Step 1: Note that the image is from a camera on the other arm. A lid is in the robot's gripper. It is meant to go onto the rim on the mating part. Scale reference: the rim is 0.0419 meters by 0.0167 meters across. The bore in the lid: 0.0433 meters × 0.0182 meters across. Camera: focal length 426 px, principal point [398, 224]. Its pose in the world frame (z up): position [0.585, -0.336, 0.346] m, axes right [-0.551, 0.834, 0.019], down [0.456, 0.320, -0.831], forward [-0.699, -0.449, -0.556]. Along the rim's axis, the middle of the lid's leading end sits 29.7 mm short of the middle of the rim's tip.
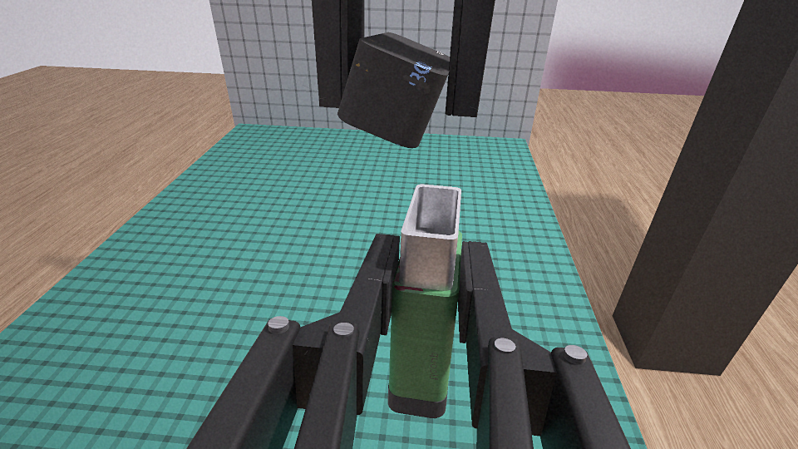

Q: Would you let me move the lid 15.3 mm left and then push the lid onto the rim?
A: Not yet. That move goes the wrong way. Tilt the lid's rear end 18° left and 2° farther from the camera, pivoting on its leading end. Shift the lid 15.3 mm right. Then slide it straight on.
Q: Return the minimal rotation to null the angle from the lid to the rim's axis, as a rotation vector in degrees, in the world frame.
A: [17, 7, 2]
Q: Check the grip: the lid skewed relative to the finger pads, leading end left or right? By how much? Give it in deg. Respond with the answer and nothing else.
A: 19° left
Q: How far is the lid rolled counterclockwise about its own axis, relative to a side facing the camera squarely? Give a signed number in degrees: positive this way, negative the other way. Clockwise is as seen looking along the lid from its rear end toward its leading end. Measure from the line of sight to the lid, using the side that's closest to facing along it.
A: -5
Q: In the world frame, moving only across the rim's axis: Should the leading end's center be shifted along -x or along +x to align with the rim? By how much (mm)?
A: 8.0 mm -x
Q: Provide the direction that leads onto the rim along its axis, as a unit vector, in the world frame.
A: [0.12, 0.06, -0.99]
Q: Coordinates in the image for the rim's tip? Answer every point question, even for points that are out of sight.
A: [434, 208]
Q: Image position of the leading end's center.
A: [390, 115]
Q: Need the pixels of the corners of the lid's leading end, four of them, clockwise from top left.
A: [331, 118], [372, 88], [432, 113], [415, 152]
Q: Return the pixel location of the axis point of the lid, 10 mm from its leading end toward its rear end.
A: [402, 82]
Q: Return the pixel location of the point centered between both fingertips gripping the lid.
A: [401, 106]
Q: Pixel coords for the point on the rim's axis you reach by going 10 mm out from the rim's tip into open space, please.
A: [436, 179]
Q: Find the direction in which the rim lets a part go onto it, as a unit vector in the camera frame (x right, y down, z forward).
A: [-0.03, 0.90, 0.44]
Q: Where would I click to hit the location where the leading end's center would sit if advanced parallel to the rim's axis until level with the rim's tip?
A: [388, 206]
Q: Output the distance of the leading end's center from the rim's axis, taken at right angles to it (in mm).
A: 15.3
